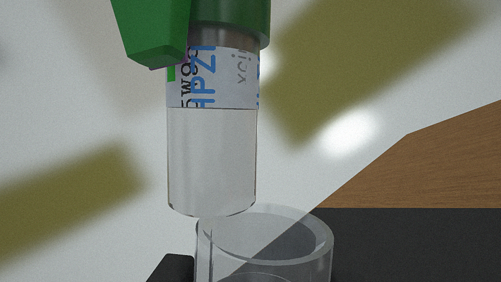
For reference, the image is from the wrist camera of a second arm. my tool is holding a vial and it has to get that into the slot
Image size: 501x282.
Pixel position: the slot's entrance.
[263, 225]
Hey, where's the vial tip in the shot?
[213, 201]
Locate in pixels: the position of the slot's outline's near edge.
[269, 254]
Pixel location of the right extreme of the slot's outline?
[315, 226]
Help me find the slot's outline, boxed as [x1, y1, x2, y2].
[211, 206, 317, 254]
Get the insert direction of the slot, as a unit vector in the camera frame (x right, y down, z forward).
[-0.05, 0.99, 0.09]
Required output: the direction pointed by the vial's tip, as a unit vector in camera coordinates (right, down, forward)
[-0.02, 0.99, 0.11]
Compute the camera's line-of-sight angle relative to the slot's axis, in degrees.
66°
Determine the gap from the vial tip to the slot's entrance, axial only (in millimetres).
3.0 mm
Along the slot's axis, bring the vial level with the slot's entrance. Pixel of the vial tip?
[212, 212]
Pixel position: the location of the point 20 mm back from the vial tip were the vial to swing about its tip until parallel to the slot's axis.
[216, 124]
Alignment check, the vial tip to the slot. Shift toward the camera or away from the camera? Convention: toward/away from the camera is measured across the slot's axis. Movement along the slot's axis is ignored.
toward
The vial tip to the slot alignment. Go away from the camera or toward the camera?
toward
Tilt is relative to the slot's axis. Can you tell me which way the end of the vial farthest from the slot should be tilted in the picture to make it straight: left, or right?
Right
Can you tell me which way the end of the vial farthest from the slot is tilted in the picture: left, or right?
Left
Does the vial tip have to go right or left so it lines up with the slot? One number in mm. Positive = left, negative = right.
-12.9
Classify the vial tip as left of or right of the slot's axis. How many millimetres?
left, 12.9 mm
